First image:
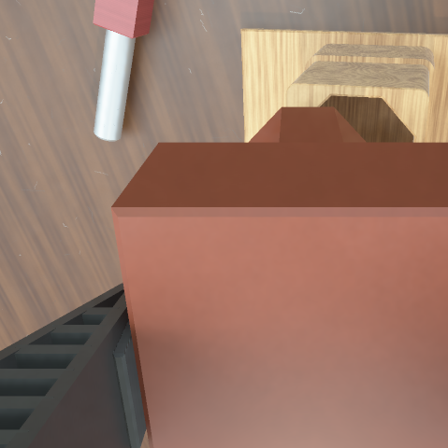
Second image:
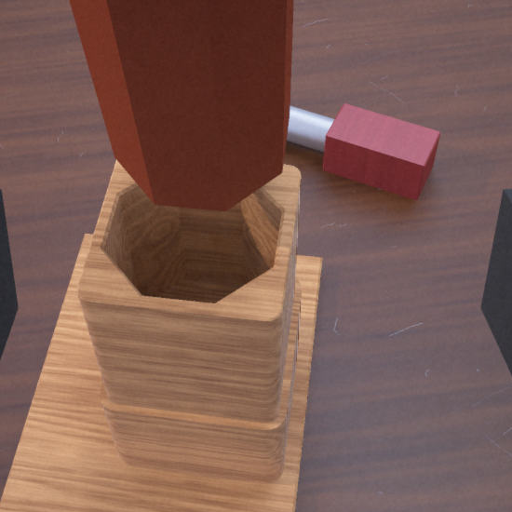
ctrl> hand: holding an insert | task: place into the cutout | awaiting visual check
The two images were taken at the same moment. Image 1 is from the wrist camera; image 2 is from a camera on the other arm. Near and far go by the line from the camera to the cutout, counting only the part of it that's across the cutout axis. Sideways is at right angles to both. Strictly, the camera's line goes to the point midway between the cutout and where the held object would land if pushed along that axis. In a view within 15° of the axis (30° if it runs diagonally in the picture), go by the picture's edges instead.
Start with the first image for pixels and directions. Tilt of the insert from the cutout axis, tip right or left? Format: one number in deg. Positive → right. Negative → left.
-9
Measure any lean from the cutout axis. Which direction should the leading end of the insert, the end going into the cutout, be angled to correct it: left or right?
right
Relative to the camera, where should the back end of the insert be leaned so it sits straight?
Away from the camera
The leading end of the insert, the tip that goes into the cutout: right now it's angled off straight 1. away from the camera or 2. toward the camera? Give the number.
1
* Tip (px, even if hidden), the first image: [306, 167]
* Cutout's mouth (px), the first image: [352, 158]
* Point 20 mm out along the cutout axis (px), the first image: [345, 176]
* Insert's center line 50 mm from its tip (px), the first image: [310, 225]
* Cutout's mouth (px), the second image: [193, 228]
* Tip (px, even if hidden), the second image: [203, 138]
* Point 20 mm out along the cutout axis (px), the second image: [187, 169]
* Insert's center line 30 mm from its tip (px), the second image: [192, 51]
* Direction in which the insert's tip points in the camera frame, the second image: [0.05, 0.43, 0.90]
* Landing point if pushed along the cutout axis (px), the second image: [206, 187]
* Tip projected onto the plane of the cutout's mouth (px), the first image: [314, 153]
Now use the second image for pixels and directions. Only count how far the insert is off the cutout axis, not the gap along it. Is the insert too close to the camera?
No.
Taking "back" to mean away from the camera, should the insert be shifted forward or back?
forward
